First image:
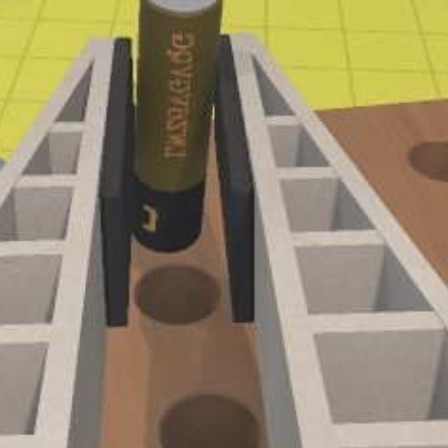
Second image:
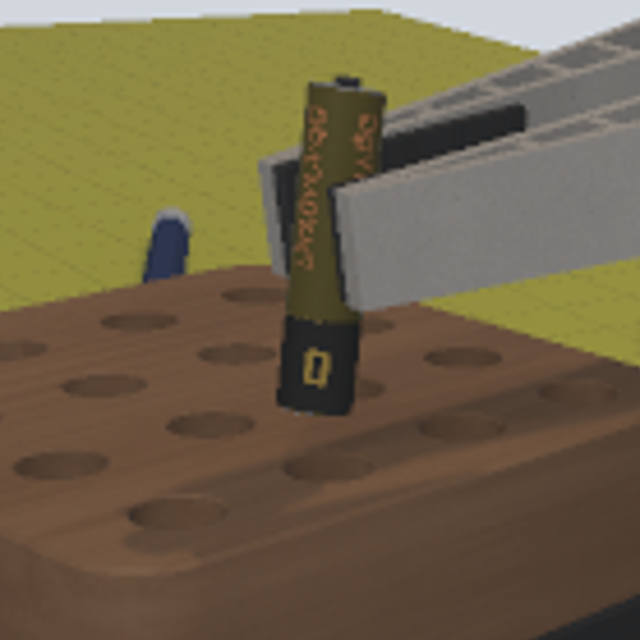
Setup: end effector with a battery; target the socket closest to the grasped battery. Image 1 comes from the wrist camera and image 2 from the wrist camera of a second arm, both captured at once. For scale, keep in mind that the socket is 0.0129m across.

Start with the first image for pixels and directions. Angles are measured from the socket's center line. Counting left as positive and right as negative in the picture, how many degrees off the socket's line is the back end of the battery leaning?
-3°
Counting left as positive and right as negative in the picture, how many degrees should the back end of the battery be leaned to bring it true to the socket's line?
3°
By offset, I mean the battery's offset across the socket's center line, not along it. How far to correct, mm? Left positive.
-1.8 mm
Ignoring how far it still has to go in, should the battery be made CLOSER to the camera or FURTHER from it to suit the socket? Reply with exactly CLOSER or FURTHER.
CLOSER
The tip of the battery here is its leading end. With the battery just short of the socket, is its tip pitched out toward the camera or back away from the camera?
Back away from the camera
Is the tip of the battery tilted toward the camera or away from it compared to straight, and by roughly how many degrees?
Away from the camera, 10°
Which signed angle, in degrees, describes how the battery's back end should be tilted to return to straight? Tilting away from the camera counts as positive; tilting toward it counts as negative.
+10°
